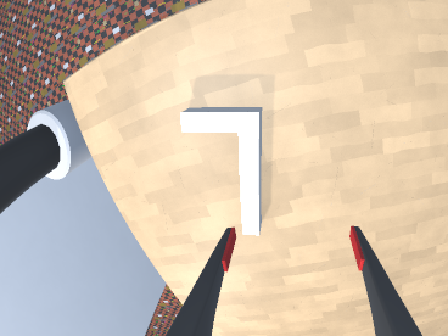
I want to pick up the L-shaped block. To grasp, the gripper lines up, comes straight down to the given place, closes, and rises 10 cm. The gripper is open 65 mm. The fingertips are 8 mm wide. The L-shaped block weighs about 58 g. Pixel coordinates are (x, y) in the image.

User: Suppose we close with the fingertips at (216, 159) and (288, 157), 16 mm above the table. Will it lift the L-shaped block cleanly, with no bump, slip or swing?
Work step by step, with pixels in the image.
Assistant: Way in: clear.
The fingers overlap it by 5 mm from their tips.
Width at the pads: 17 mm
Once gripped, the pads press on it head-on.
Weight: about 58 g
Center of mass: (239, 159), 10 mm horizontally from the middle of where it's gripped
The pads can hold that.
Answer: Yes
